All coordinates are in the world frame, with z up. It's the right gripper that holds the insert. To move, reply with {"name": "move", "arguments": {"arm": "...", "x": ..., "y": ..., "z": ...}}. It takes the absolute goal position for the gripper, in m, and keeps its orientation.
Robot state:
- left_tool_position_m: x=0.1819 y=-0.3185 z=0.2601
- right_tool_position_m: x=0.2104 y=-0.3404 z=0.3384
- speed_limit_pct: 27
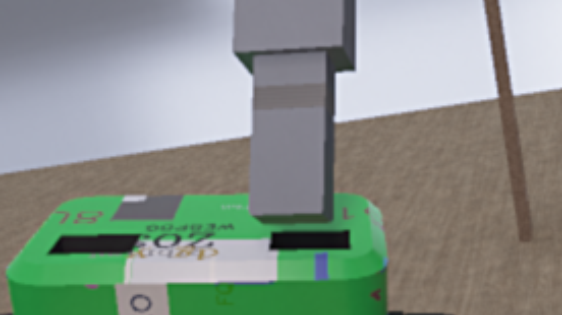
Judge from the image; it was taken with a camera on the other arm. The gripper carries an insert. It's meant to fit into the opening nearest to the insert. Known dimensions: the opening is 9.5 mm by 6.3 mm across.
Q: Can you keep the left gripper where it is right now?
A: {"name": "move", "arguments": {"arm": "left", "x": 0.1819, "y": -0.3185, "z": 0.2601}}
